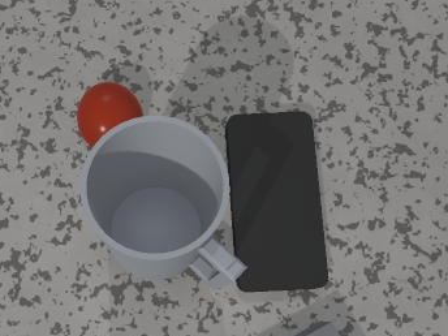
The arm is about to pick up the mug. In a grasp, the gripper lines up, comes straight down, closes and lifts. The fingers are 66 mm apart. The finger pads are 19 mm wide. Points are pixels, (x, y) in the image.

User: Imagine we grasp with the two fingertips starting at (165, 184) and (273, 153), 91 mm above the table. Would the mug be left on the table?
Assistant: No
